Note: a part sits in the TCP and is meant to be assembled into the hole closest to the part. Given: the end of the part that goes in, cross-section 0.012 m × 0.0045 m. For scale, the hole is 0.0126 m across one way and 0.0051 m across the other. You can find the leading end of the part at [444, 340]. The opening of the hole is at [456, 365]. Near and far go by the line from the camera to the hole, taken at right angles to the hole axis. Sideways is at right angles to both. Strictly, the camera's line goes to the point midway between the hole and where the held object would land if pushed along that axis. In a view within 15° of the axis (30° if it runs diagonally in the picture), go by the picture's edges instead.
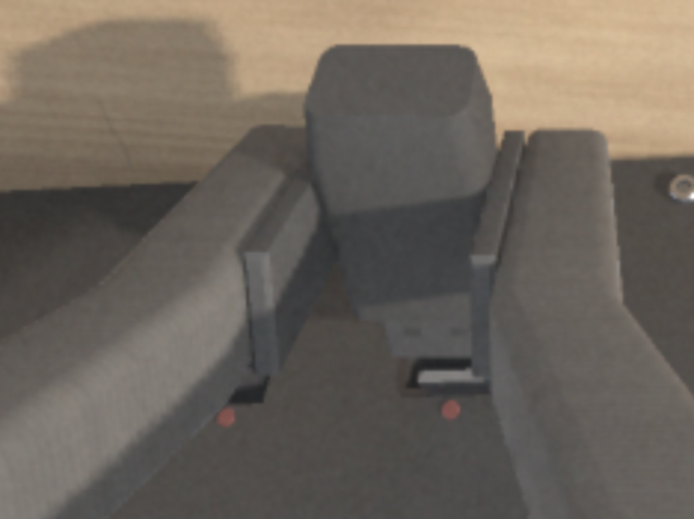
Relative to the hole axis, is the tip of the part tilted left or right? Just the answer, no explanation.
Left
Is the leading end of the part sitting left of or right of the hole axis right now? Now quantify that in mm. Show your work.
Tip at [444, 340], hole at [456, 365]
Gap along the axis ≈ 7.2 mm
Pushed straight in, it lands at [456, 365]
Its miss has a component of 0.0 px right
Scale that way ≈ 8.52 px/mm
Offset = 0.0 / 8.52 = 0.0 mm
So: 0.0 mm
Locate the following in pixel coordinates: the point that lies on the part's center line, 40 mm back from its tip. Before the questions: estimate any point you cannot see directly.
[399, 114]
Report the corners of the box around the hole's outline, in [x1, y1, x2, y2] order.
[403, 343, 508, 388]
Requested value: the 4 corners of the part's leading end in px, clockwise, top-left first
[397, 322], [496, 323], [492, 359], [390, 357]
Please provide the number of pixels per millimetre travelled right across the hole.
8.5
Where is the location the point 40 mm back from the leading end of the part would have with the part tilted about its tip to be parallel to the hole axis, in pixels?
[352, 152]
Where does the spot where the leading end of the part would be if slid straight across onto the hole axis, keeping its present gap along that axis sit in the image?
[444, 340]
